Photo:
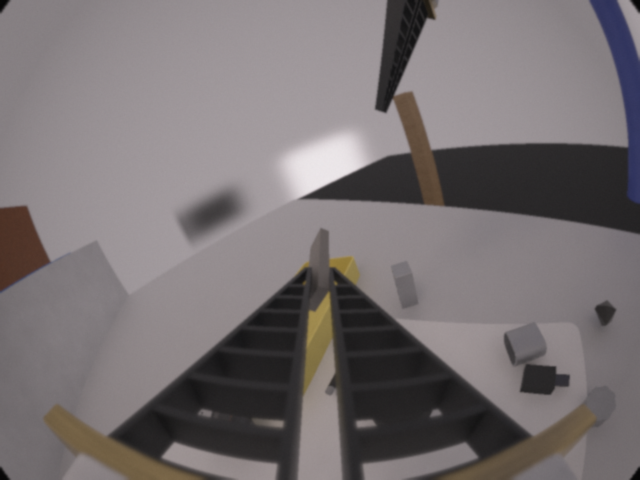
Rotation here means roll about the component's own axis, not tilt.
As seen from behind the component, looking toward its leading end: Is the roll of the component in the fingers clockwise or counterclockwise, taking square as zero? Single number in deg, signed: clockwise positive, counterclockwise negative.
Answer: 24

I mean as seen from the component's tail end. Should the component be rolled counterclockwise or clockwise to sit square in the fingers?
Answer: counterclockwise
